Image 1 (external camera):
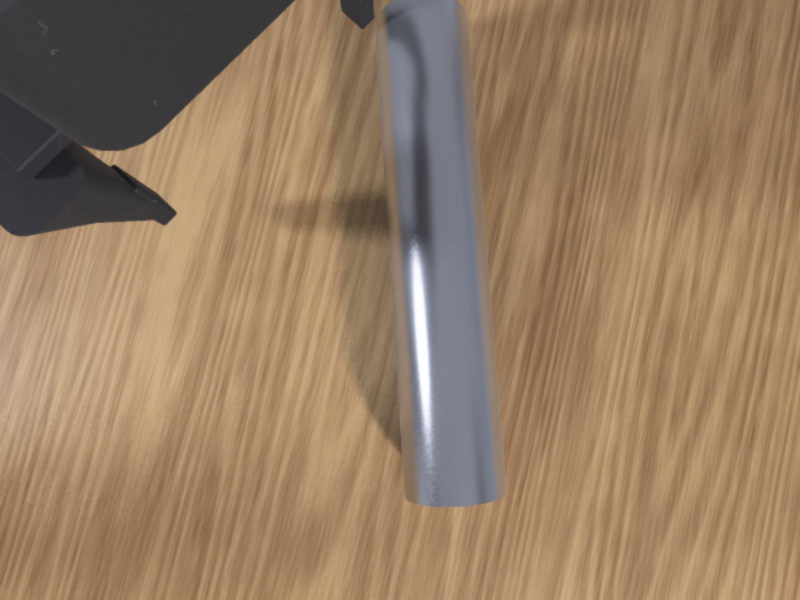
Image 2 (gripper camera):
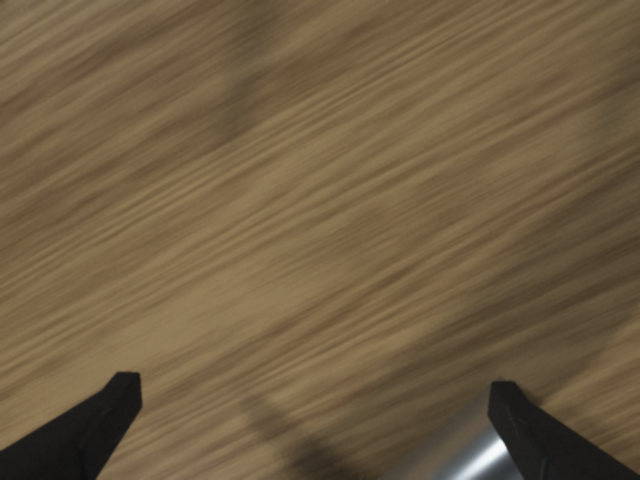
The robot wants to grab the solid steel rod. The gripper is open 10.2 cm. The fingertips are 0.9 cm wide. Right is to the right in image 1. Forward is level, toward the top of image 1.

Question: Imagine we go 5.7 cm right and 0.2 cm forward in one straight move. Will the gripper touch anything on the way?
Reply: Yes
